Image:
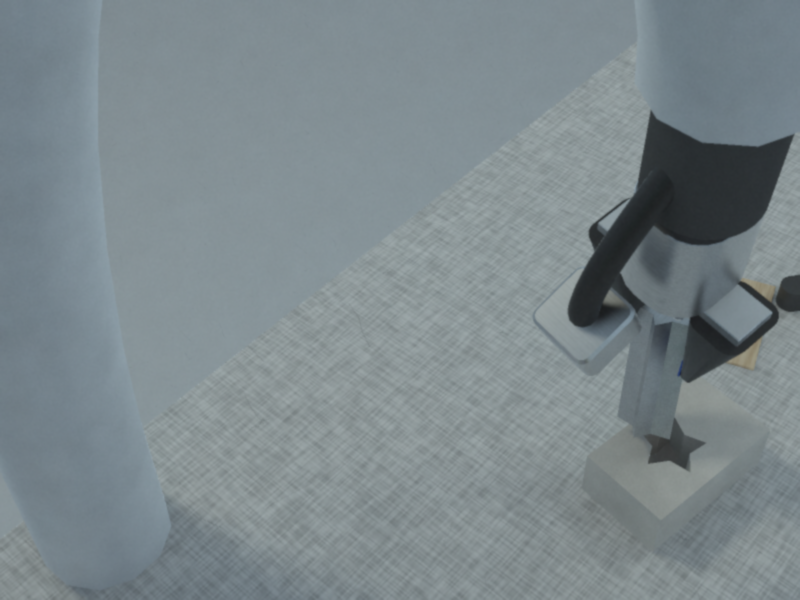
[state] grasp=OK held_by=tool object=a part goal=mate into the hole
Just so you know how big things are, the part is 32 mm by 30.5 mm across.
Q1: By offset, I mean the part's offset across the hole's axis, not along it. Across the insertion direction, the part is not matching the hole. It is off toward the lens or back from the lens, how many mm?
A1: Back from the lens, 2.5 mm.
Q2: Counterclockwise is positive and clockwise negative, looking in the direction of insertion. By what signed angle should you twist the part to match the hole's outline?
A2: -14°
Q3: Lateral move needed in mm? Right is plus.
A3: 15.6 mm
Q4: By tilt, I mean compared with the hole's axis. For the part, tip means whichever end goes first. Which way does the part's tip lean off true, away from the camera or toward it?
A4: Toward
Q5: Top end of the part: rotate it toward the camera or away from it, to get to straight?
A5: Toward
